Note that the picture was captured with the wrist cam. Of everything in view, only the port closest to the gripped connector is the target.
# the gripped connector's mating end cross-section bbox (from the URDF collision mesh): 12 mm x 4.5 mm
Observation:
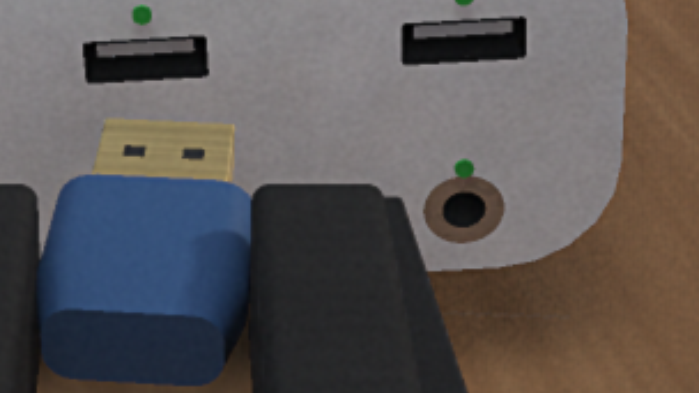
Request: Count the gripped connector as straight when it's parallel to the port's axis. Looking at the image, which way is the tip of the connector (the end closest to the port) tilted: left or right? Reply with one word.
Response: right

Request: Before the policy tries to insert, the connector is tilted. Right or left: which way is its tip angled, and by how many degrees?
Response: Right, 5.4 degrees

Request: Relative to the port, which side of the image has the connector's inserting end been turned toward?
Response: Right

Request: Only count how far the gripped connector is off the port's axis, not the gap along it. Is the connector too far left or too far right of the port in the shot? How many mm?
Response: Right, 2.5 mm

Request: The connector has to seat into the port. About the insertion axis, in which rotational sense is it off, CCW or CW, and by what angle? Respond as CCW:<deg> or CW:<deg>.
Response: CW:3.7

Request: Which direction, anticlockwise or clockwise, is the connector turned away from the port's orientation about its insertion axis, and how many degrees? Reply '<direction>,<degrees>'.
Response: clockwise,3.7
